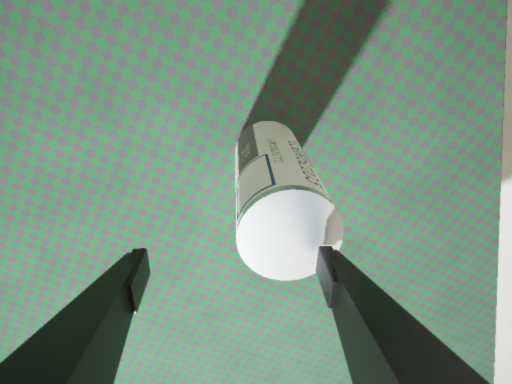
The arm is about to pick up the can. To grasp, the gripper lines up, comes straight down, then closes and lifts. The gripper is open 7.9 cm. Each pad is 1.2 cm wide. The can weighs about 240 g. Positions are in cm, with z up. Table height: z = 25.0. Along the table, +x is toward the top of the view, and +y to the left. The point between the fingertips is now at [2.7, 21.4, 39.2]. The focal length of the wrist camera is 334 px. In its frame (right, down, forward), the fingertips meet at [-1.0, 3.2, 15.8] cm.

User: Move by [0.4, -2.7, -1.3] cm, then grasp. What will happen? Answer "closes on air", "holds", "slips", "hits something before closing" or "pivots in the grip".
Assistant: holds

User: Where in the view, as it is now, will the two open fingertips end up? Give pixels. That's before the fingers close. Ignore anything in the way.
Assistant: [209, 235] and [364, 234]

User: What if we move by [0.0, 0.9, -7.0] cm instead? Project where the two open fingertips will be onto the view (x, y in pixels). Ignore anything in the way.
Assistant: [160, 194] and [280, 194]

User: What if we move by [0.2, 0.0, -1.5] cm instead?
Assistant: [155, 240] and [310, 238]

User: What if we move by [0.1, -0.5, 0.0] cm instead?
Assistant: [159, 259] and [326, 256]

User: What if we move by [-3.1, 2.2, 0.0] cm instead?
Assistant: [112, 313] and [269, 309]

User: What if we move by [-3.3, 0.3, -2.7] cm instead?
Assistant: [162, 278] and [297, 275]

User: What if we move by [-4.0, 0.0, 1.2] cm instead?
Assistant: [154, 344] and [315, 339]

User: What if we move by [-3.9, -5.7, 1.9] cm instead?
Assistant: [274, 348] and [436, 343]

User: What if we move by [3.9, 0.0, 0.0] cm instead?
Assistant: [136, 185] and [324, 185]
